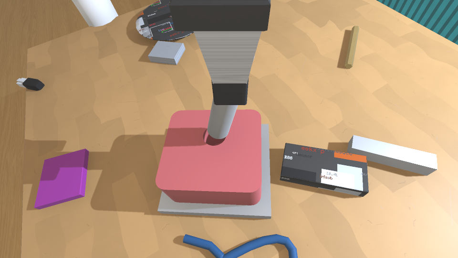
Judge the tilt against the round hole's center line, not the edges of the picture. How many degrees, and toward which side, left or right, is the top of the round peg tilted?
16 degrees, right

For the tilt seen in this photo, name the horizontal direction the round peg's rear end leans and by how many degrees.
Right, 16°

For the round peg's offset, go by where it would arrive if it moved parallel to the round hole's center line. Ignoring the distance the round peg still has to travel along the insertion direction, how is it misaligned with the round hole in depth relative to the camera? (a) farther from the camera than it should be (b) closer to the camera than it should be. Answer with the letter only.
b

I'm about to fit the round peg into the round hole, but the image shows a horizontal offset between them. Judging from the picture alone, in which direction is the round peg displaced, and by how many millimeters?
Right, 3.9 mm.

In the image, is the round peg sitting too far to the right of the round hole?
Yes

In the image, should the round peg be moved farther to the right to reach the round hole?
No

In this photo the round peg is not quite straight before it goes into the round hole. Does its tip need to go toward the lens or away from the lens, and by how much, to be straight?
Toward the lens, 5°

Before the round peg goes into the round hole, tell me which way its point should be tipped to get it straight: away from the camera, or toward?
Toward
